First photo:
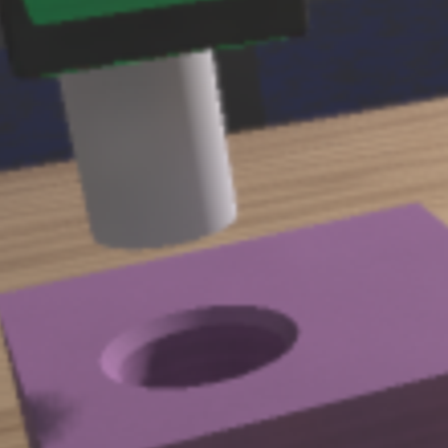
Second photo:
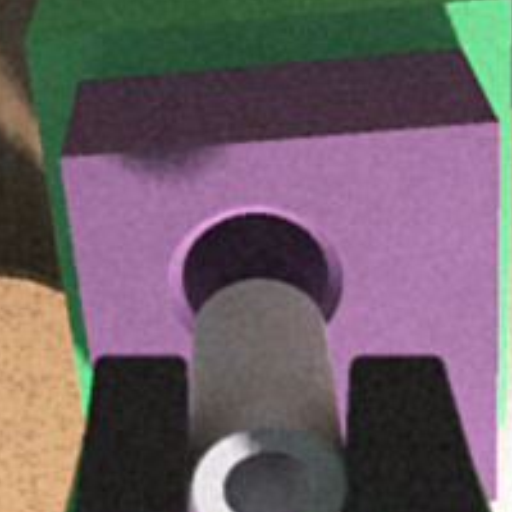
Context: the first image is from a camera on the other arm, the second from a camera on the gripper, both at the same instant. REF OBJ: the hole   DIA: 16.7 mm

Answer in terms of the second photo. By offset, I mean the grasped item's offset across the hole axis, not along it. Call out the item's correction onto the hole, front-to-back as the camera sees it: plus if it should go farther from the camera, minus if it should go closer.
+1.3 mm
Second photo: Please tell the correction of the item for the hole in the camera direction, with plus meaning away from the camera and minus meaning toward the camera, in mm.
+1.3 mm
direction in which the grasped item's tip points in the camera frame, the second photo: [0.00, -0.43, 0.90]
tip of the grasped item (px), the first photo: (164, 223)
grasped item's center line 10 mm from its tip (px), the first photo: (145, 121)
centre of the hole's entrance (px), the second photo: (255, 284)
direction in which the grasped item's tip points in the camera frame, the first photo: [0.10, 0.91, 0.40]
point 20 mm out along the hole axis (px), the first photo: (165, 151)
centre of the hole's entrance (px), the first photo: (200, 344)
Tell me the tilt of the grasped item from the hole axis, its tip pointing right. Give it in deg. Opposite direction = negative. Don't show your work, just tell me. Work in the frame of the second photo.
0
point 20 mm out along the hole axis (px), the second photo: (262, 387)
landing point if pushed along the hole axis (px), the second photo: (255, 274)
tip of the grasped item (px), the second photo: (259, 337)
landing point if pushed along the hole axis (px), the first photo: (186, 347)
